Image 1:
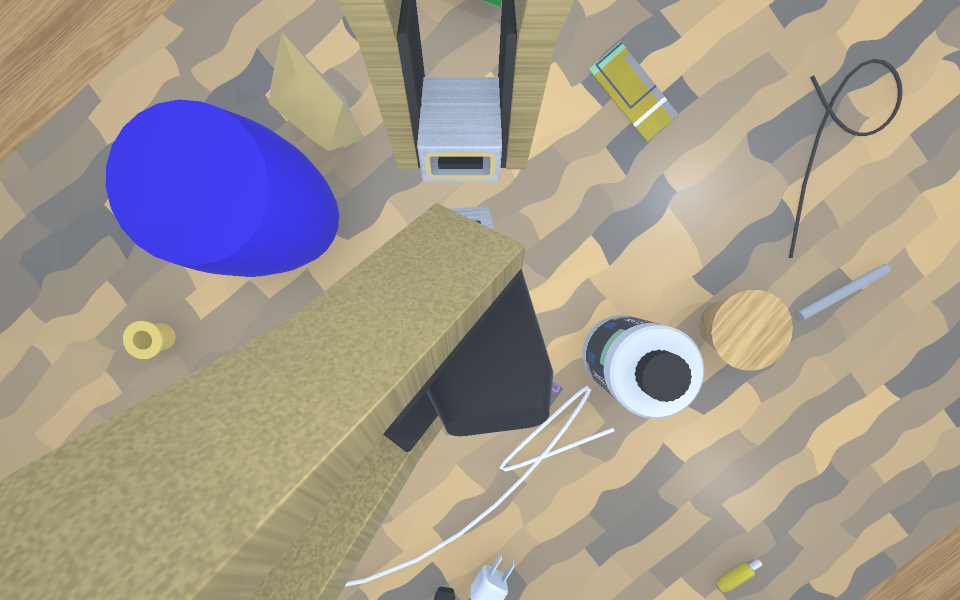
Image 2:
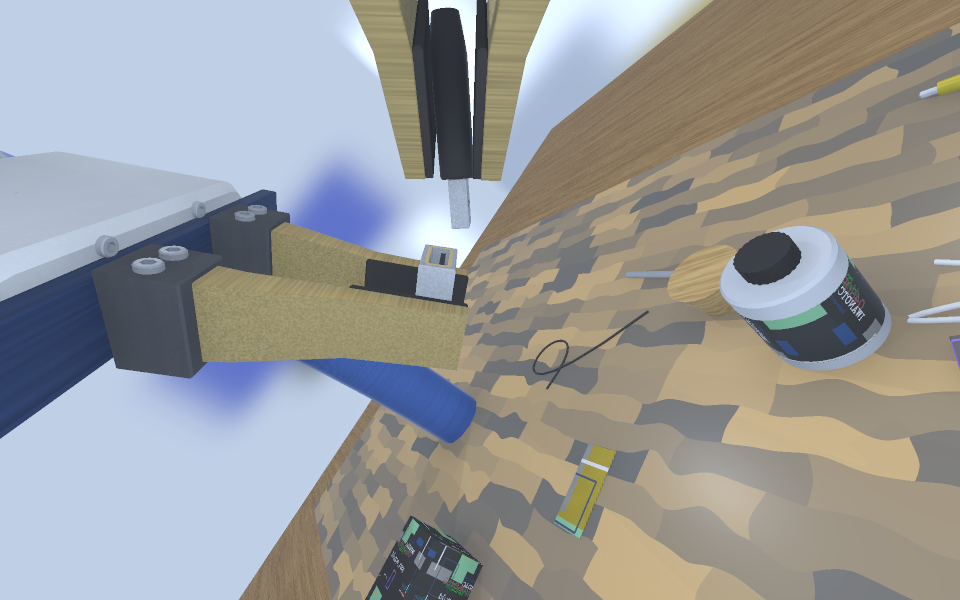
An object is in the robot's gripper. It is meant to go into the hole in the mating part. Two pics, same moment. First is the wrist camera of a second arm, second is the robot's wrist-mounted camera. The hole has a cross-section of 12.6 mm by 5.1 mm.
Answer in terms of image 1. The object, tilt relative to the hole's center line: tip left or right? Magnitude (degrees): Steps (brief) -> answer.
Tip at (459, 216)
30 mm back along its center line: (480, 328)
If it were straight, that would be at (457, 348)
The difference has a component of 22.2 px right
At about 5.91 px/mm, that's 22.2 / 5.91 = 3.8 mm
Its rear end leans asin(3.8 / 30) = 7° that way, so its tip points left
Answer: Left, 7°

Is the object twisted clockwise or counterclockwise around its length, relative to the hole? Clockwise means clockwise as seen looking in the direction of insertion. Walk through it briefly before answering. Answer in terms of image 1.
Across its tip, its midline runs from (431, 218) to (487, 214)
Matched to the hole, that would run from (431, 219) to (487, 213)
So it's rolled about 2° clockwise
Answer: Clockwise

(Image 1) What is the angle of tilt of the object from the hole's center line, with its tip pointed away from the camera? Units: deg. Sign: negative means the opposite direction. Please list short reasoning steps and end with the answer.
If it were straight, the object would be seen about 49° from end-on
It's seen about 37° from end-on
Its rear end leans 49 - 37 = 12° closer to the camera, so its tip points farther from the camera
Answer: +12

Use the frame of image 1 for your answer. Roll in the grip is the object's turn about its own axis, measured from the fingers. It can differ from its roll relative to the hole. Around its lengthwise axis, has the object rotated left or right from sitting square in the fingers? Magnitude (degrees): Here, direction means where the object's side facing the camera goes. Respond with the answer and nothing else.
Right, 3°

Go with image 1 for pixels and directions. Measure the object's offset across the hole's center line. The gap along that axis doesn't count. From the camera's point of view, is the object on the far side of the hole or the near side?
The far side
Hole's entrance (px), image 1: (460, 165)
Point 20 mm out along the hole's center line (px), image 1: (458, 242)
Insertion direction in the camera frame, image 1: [-0.01, -0.88, 0.47]
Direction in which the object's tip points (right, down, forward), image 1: [-0.14, -0.75, 0.64]
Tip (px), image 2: (461, 225)
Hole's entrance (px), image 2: (439, 256)
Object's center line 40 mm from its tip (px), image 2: (449, 51)
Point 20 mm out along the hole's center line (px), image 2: (448, 182)
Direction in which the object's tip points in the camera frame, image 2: [0.06, 0.94, 0.33]
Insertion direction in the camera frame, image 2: [-0.16, 0.88, 0.45]
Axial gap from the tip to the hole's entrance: 9.5 mm
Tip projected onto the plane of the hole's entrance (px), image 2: (457, 258)
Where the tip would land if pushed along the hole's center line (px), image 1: (460, 182)

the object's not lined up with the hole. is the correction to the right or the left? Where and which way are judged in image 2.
to the left

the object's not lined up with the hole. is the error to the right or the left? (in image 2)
to the right

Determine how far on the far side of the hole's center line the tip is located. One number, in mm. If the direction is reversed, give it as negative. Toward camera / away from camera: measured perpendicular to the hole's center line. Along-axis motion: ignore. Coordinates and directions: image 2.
-0.2
